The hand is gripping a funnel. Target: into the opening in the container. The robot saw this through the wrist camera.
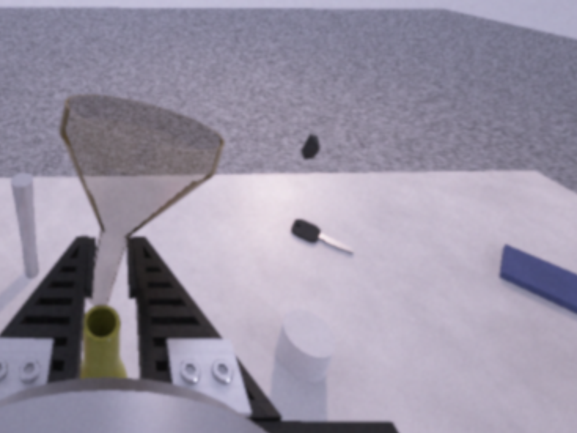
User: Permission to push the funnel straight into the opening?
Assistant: No. Tilt the funnel's back end 13 degrees to the left and 13 degrees nearer to the camera, pivoting on its lower end. Move the funnel 1.4 mm to the right and 5.0 mm further from the camera. Then guide it straight in.
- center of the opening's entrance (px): (101, 321)
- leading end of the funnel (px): (97, 297)
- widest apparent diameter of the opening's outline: 30 px
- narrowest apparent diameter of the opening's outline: 29 px
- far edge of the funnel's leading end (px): (97, 289)
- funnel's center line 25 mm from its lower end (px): (112, 239)
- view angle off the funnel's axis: 51 degrees
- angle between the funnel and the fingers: 103 degrees
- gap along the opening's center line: 21.5 mm
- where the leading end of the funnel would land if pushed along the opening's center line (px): (98, 334)
